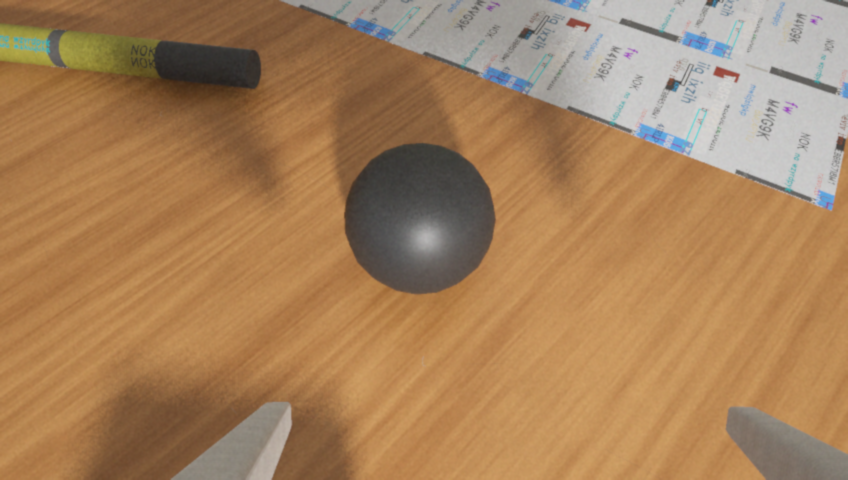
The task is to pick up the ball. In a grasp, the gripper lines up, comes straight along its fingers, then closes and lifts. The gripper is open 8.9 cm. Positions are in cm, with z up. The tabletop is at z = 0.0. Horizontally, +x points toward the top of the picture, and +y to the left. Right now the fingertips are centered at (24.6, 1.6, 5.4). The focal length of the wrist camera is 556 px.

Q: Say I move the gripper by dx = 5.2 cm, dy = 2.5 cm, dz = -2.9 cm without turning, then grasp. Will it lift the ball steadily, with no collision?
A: No.

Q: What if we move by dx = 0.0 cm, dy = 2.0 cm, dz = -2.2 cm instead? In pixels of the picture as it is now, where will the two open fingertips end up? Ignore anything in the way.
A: (225, 440) and (601, 444)

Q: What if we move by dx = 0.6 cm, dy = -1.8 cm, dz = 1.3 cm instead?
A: (378, 366) and (845, 371)

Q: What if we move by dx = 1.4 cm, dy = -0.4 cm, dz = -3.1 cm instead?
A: (334, 396) and (671, 399)
